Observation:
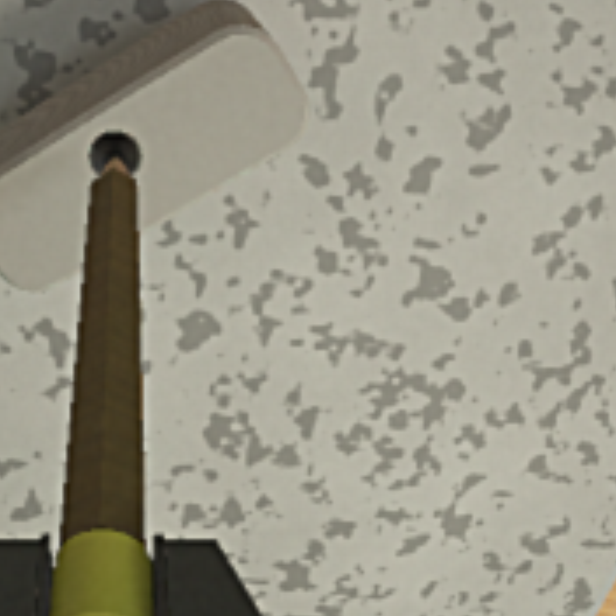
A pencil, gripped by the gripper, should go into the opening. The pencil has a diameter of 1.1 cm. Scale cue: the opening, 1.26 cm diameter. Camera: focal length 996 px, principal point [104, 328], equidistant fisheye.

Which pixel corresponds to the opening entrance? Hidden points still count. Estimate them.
[114, 156]

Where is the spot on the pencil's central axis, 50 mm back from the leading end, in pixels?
[112, 253]

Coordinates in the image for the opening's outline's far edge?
[114, 181]

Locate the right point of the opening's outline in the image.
[140, 155]

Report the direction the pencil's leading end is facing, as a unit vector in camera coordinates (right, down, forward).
[0.02, -0.50, 0.87]

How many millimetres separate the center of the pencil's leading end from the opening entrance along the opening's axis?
Hard to tell from this far: probably 5 to 30 mm. A closer look would help.

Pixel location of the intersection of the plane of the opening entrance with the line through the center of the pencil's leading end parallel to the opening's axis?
[115, 140]

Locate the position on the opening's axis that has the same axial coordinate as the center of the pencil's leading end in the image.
[114, 175]

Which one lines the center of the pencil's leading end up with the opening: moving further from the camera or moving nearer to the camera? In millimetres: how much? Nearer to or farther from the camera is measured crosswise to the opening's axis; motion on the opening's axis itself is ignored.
Further, 4.0 mm

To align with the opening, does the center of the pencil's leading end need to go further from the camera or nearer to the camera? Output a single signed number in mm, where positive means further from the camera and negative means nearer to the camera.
4.0

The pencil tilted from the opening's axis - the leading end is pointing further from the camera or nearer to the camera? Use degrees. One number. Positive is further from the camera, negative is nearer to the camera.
-2

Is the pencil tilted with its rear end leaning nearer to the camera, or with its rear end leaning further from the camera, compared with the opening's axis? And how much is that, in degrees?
Further, 2 degrees

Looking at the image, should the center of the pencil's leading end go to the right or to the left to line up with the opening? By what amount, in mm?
Left, 0.3 mm

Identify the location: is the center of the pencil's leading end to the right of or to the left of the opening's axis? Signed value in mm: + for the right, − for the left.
0.3

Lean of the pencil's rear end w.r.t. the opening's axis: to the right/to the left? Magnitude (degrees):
Left, 1 degree

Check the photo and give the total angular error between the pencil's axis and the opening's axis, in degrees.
2 degrees
